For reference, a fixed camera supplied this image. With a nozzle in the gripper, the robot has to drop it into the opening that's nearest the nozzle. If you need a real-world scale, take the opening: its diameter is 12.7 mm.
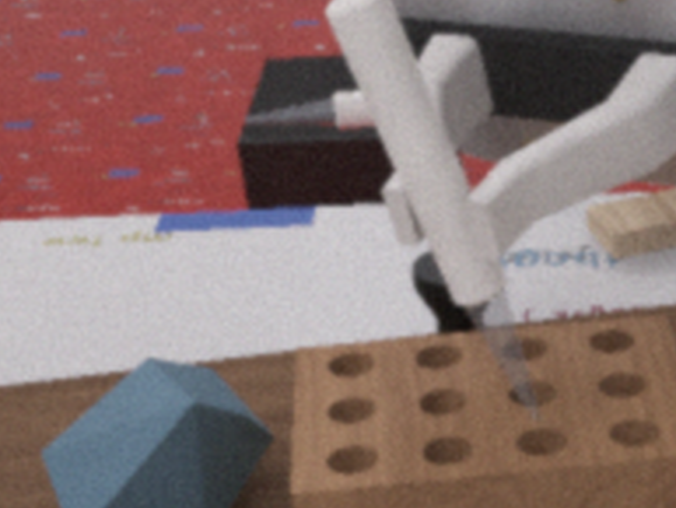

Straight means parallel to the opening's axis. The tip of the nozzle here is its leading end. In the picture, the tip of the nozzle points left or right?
right

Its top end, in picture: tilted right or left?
left

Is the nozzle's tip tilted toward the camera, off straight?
Yes.

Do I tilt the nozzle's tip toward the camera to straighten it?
No.

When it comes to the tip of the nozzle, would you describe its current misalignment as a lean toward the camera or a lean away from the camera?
Toward
